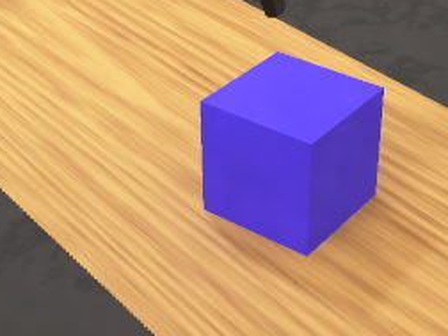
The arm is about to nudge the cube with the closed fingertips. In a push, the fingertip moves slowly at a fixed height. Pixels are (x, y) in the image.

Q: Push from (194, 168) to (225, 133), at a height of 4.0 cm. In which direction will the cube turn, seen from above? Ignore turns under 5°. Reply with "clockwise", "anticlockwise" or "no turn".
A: clockwise
